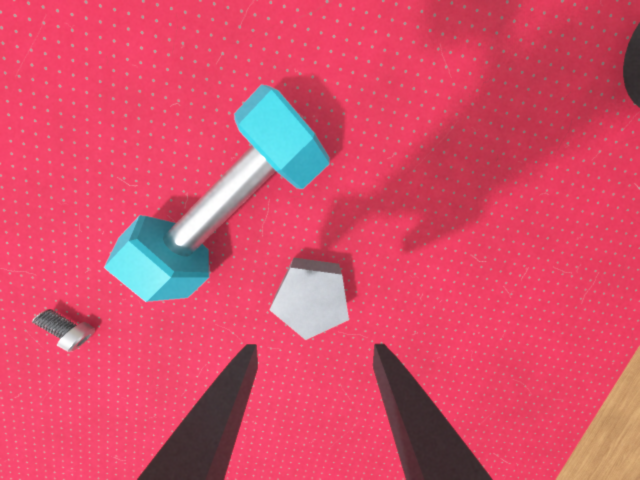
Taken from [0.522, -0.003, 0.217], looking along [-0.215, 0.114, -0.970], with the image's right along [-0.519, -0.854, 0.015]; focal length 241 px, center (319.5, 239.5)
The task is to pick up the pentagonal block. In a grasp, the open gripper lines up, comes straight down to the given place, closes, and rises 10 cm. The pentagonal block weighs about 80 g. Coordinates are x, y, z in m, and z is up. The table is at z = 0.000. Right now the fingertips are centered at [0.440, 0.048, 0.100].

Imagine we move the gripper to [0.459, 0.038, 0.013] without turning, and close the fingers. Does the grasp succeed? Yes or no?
Yes
